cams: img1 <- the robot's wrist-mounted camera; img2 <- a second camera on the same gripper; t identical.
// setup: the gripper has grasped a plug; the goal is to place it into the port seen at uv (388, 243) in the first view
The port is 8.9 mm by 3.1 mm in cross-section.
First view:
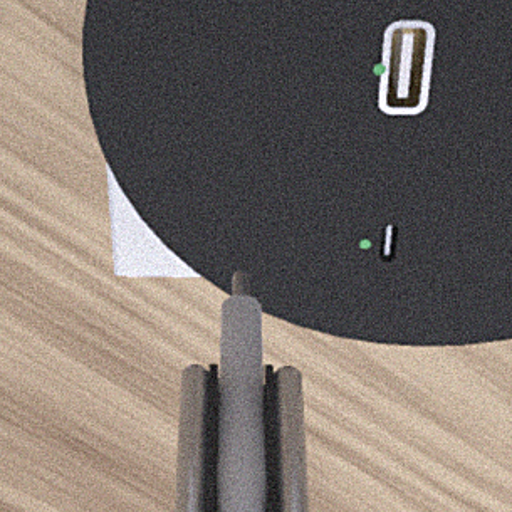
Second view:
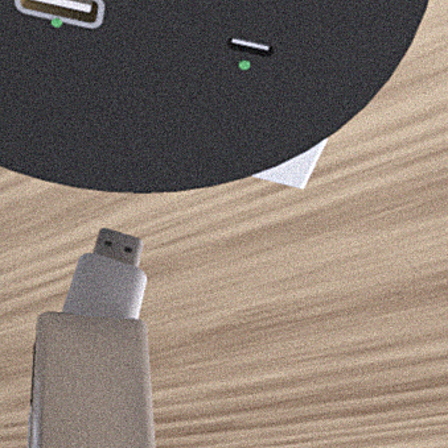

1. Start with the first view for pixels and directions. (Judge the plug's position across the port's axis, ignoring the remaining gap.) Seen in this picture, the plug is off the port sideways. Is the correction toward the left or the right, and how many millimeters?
Toward the right, 24.7 mm
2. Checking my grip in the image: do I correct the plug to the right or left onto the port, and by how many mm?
Right, 24.7 mm
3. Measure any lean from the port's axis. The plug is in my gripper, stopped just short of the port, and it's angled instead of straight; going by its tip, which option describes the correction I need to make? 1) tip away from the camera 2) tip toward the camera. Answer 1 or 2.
2
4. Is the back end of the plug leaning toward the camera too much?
Yes
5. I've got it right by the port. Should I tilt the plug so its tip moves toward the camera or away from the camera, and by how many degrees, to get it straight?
Tip toward the camera, 3°
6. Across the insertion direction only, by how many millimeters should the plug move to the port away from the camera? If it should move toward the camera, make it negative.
+18.8 mm
